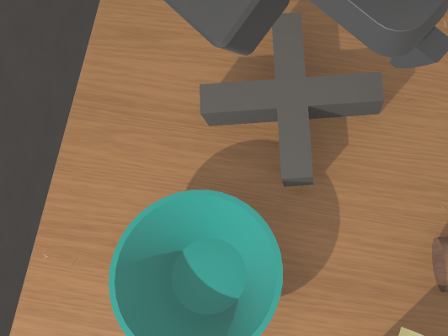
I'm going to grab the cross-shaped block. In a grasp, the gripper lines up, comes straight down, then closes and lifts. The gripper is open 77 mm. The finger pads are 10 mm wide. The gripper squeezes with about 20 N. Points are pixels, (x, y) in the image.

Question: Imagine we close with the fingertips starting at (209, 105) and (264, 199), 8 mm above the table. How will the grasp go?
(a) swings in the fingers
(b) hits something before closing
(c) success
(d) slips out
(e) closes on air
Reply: b
